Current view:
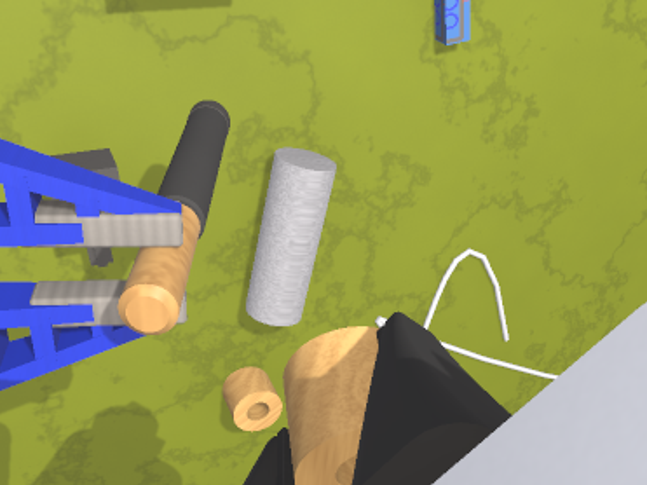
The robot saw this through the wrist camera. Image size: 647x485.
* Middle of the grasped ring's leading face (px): [350, 372]
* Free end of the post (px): [147, 314]
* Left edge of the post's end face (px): [125, 312]
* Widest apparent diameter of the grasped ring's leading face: 136 px
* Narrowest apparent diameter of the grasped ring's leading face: 86 px
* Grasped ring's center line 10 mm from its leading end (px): [361, 424]
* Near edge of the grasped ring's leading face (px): [364, 325]
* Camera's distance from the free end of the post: 11.6 cm
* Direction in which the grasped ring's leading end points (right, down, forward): [-0.17, -0.74, 0.65]
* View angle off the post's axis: 32°
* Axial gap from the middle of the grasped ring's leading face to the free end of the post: 4.4 mm
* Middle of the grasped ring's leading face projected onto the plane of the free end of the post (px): [349, 356]
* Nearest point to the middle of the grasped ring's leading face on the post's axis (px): [142, 329]
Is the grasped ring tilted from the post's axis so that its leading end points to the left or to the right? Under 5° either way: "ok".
Left
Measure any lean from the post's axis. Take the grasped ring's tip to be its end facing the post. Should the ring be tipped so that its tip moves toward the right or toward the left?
Its tip should move toward the right.
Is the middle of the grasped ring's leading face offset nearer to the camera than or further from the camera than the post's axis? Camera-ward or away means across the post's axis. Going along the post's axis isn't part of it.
Further
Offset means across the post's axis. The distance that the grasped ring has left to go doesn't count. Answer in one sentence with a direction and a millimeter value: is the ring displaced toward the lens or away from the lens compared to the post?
It is displaced 4.7 mm away from the lens.
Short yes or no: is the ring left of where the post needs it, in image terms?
No
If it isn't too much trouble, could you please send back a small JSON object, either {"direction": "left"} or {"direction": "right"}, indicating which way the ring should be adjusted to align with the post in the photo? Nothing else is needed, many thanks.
{"direction": "left"}
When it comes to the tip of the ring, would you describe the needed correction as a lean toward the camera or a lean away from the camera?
Away
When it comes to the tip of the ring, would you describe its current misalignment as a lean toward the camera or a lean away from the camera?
Toward
